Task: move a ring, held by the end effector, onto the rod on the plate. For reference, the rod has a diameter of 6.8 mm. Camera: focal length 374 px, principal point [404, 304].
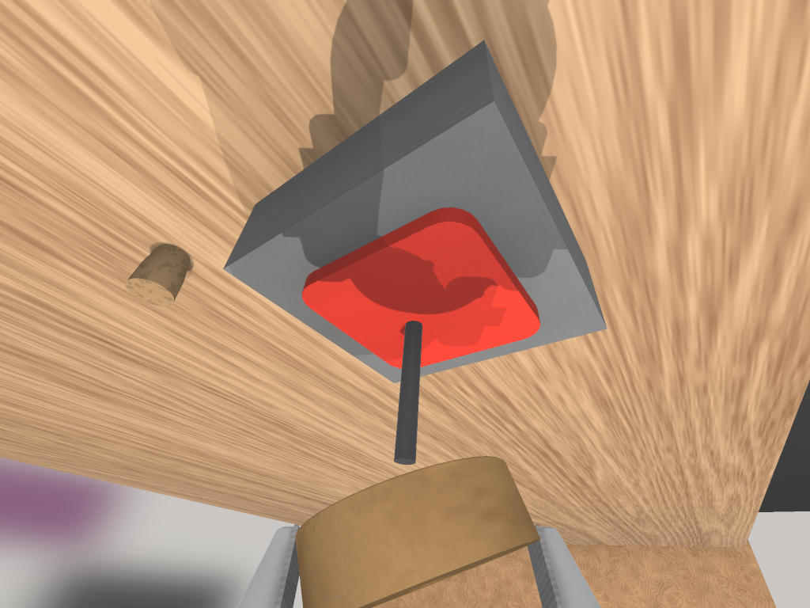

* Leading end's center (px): [405, 502]
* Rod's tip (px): [404, 461]
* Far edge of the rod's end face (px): [404, 464]
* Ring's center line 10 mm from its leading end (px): [421, 558]
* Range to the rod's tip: 12.6 cm
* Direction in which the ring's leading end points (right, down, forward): [-0.30, -0.74, 0.60]
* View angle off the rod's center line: 75°
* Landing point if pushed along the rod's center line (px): [411, 419]
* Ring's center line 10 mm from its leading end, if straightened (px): [402, 561]
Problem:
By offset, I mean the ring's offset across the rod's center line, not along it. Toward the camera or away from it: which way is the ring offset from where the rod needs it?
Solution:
Toward
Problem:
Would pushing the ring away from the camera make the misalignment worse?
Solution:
No
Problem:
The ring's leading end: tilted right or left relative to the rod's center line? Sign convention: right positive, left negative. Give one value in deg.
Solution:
-21
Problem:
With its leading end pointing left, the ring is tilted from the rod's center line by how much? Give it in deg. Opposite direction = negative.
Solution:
21
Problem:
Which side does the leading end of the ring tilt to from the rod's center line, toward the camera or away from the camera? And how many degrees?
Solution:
2° away
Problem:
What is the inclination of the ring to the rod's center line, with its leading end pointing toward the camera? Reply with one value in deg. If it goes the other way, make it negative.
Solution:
-2
